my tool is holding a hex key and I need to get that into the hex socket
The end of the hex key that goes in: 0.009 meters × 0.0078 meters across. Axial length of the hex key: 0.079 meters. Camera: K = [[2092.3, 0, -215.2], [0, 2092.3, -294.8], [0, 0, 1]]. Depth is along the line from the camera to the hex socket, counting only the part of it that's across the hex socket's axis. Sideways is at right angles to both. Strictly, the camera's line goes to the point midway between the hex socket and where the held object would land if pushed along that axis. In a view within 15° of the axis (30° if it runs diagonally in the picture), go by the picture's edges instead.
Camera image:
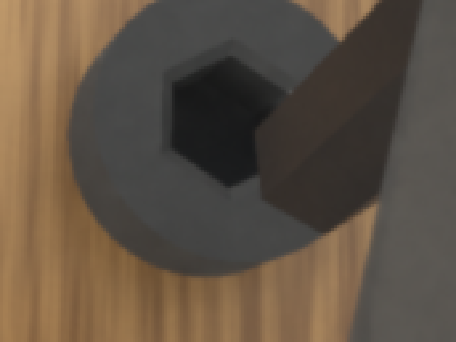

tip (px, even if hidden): (314, 168)
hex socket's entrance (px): (232, 118)
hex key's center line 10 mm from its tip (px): (361, 126)
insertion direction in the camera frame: [-0.03, 0.35, 0.94]
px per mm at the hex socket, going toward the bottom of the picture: 14.4
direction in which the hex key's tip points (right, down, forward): [-0.06, 0.45, 0.89]
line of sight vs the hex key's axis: 23 deg
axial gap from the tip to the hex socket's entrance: 12 mm
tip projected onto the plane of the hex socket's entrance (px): (267, 192)
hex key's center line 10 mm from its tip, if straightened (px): (358, 145)
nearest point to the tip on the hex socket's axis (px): (275, 88)
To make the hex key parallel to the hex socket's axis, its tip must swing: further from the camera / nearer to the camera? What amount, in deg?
5 deg further
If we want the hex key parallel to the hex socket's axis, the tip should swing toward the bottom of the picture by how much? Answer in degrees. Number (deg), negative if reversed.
-5
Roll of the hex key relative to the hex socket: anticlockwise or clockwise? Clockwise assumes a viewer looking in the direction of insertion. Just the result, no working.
anticlockwise
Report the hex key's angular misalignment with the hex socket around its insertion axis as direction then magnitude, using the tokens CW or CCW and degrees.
CCW 5
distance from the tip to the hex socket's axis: 6 mm
